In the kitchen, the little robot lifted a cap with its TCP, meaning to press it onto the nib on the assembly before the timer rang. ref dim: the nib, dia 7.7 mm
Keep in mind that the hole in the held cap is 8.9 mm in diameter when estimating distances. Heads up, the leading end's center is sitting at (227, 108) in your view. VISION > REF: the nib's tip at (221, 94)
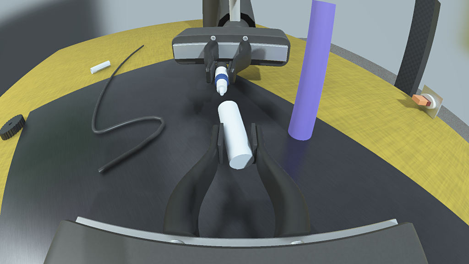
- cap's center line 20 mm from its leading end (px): (233, 131)
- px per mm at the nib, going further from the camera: 1.3
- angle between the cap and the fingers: 15°
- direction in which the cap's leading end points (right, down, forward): [-0.19, -0.72, 0.66]
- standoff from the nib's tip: 13 mm
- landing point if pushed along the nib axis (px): (227, 97)
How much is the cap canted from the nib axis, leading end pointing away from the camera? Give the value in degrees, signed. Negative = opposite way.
-6
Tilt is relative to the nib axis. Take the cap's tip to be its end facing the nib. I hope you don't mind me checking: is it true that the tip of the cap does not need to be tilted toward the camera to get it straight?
Yes
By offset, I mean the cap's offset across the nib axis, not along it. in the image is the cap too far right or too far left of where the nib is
too far right
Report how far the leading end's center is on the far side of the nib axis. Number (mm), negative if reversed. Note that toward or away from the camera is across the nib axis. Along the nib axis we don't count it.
3
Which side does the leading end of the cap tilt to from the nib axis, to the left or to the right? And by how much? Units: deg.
8° left
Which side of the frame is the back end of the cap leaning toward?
Right
